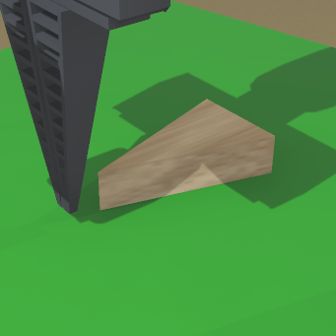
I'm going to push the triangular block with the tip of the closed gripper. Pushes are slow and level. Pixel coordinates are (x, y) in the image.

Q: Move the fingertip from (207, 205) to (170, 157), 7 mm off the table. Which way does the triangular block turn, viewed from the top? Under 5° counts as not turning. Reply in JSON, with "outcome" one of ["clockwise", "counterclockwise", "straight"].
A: {"outcome": "clockwise"}
